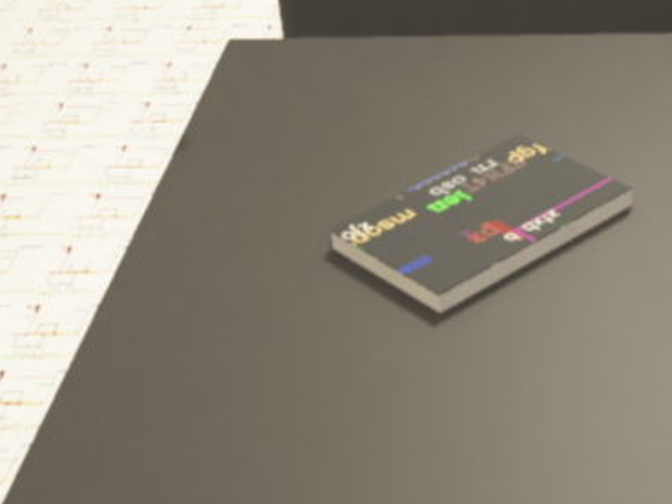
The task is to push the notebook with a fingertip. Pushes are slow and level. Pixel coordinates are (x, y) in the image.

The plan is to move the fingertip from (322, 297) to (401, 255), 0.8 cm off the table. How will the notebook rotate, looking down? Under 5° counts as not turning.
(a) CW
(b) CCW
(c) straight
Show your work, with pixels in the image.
In the image, it goes mostly right.
The center of mass is at (482, 217).
The push's line passes through the center of mass.
Pushing right, through the center of mass, slides it with almost no turn.
Answer: c
